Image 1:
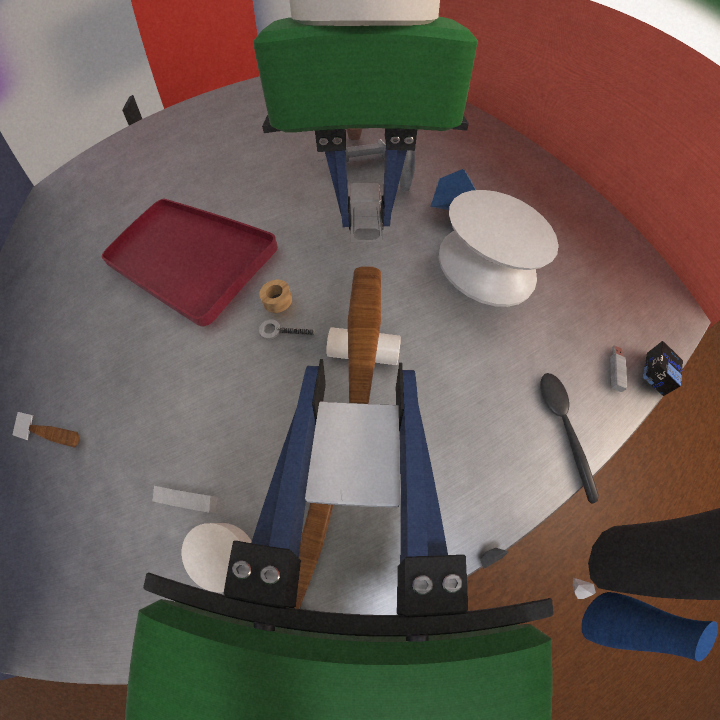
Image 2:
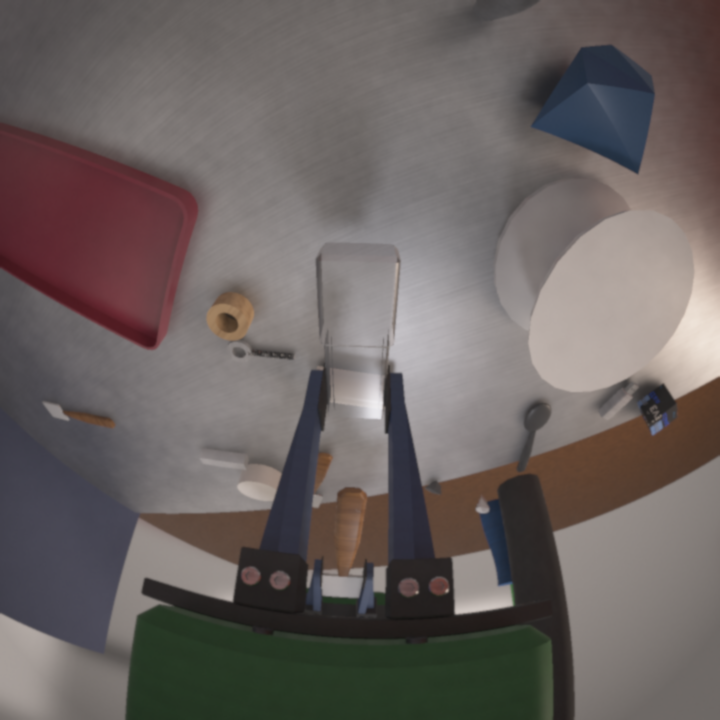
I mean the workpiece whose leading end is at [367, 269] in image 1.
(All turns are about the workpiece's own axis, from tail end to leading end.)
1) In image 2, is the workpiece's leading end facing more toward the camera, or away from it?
Toward
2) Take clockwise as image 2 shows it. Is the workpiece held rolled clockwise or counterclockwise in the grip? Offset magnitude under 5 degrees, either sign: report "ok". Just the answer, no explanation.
ok
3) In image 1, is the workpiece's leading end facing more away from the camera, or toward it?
Away
